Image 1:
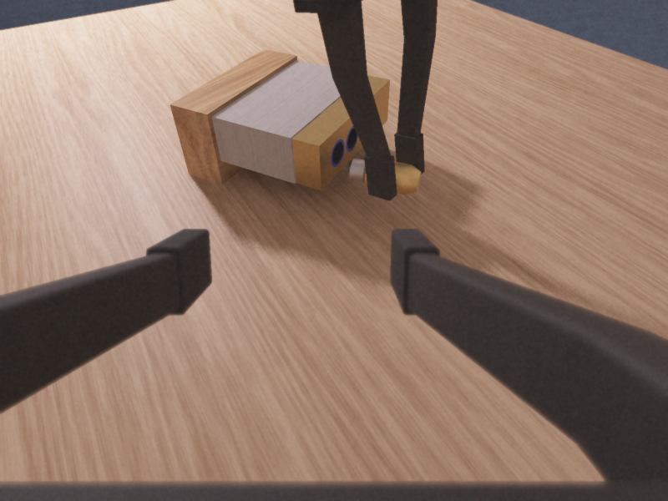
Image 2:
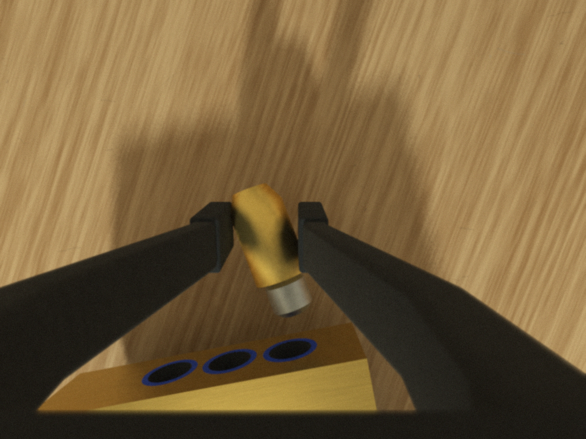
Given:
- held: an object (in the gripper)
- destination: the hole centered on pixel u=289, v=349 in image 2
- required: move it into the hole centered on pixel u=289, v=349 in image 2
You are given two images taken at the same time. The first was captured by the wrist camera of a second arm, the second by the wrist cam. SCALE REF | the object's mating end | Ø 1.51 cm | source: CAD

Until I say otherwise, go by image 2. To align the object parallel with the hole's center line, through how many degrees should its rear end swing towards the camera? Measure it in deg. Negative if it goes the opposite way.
2

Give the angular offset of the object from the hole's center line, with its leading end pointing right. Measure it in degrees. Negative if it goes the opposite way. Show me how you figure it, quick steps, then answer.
Leading end at (295, 311)
30 mm back along its center line: (267, 236)
If it were straight, that would be at (279, 233)
The difference has a component of 13.0 px left
At about 2.71 px/mm, that's 13.0 / 2.71 = 4.8 mm
Its rear end leans asin(4.8 / 30) = 9° that way, so its leading end points right
Answer: 9

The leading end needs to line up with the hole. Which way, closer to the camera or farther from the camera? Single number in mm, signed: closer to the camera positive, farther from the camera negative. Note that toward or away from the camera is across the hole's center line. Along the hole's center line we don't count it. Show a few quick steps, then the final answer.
Image 2: leading end at (295, 311), hole at (289, 349)
Image 1: leading end at (349, 168), hole at (337, 153)
Let g be the gap along the axis, d the offset away from image 2's camera, and s the offset to the right in image 2
s ≈ 4.7 mm
In image 2 it looks 12.7 mm out along the axis: 0.93 g + 0.36 d - 0.01 s = 12.7
In image 1 it looks 8.0 mm across the axis (down is positive): 0.77 d + 0.64 s = 8.0
Solving: g = 11.2 mm, d = 6.5 mm
Answer: 6.5
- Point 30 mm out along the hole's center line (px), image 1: (377, 163)
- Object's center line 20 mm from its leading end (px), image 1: (377, 173)
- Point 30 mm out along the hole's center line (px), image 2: (273, 268)
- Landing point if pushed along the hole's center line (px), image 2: (301, 340)
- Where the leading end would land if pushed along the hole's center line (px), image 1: (335, 164)

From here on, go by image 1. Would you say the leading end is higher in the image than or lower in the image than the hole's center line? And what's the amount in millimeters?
7.9 mm lower

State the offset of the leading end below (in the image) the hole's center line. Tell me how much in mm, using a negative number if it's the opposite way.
7.9
